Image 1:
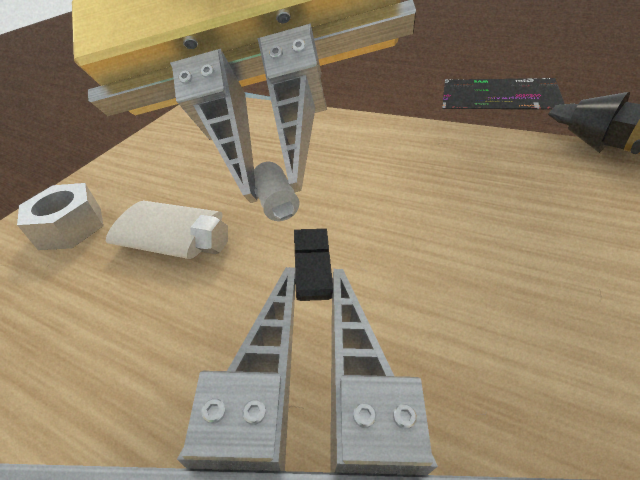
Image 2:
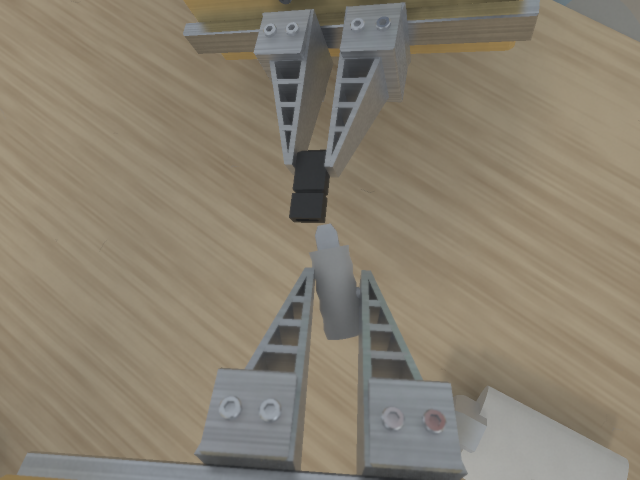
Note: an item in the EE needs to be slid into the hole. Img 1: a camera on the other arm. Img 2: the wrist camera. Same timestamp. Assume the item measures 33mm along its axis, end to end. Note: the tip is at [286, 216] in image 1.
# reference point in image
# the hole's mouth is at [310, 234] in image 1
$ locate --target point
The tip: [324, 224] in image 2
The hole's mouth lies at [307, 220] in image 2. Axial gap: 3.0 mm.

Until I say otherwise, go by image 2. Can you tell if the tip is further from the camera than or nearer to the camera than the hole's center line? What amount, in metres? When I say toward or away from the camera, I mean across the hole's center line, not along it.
0.007 m nearer

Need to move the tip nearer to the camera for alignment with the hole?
no

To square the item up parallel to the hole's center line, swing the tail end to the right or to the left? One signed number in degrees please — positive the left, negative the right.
17.3

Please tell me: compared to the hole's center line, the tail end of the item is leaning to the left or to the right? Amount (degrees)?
17.3° right

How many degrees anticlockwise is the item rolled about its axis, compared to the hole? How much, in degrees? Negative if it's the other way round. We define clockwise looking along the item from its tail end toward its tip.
-14.6

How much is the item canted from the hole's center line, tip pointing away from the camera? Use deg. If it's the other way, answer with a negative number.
-11.7

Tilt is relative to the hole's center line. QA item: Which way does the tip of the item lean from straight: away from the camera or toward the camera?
The tip leans 11.7° toward the camera.
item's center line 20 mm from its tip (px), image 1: [273, 189]
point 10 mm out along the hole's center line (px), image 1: [308, 211]
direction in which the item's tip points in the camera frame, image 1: [0.29, 0.53, -0.80]
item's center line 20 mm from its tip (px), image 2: [337, 290]
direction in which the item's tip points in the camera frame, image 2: [-0.19, -0.98, 0.04]
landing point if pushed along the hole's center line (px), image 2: [325, 215]
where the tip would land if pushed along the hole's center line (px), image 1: [286, 224]

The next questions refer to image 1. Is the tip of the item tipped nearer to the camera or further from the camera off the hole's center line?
nearer

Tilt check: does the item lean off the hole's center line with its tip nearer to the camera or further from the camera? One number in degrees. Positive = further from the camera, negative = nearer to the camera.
-16.3
